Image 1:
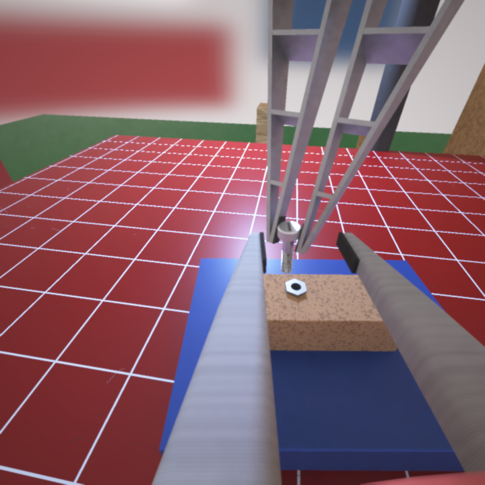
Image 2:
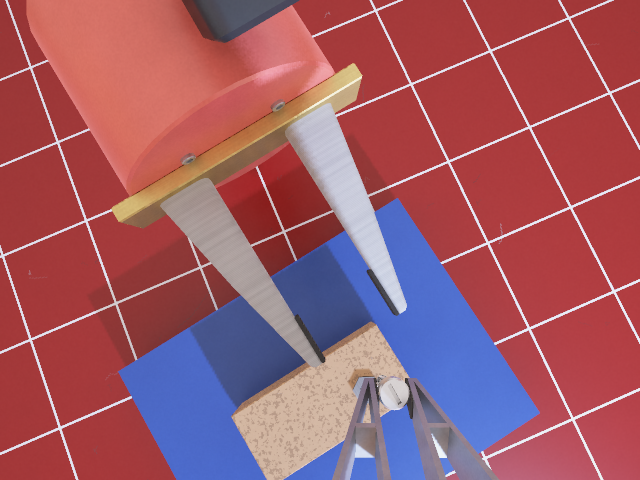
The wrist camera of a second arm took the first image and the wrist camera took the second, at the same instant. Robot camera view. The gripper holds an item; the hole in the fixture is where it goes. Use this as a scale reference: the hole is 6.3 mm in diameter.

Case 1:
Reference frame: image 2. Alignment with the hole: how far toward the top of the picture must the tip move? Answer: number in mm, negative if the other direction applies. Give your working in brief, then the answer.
Tip at (382, 382), hole at (367, 390)
Gap along the axis ≈ 15.5 mm
Pushed straight in, it lands at (378, 375)
Its miss has a component of 14.3 px toward the top of the picture
Scale that way ≈ 2.26 px/mm
Offset = 14.3 / 2.26 = 6.3 mm
Answer: -6.3
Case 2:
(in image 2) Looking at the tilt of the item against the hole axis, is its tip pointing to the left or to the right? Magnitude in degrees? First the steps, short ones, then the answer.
Tip at (382, 382)
20 mm back along its center line: (390, 390)
If it were straight, that would be at (388, 391)
The difference has a component of 2.4 px to the right
At about 2.63 px/mm, that's 2.4 / 2.63 = 0.9 mm
Its rear end leans asin(0.9 / 20) = 3° that way, so its tip points to the left
Answer: left, 3°
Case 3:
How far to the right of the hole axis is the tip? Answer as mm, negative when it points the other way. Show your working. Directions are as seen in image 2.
Tip at (382, 382), hole at (367, 390)
Gap along the axis ≈ 15.5 mm
Pushed straight in, it lands at (378, 375)
Its miss has a component of 11.5 px to the right
Scale that way ≈ 2.19 px/mm
Offset = 11.5 / 2.19 = 5.3 mm
Answer: 5.3
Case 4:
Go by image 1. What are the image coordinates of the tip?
(286, 270)
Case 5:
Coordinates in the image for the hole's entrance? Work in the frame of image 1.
(296, 286)
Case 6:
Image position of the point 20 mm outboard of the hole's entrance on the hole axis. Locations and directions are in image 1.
(300, 261)
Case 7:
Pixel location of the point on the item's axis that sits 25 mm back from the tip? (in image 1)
(288, 232)
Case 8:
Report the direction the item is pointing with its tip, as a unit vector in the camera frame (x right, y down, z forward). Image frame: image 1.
[0.04, 0.80, 0.60]
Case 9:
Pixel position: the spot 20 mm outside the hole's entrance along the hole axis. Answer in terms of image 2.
(371, 399)
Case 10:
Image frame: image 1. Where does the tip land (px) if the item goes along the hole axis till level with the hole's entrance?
(283, 289)
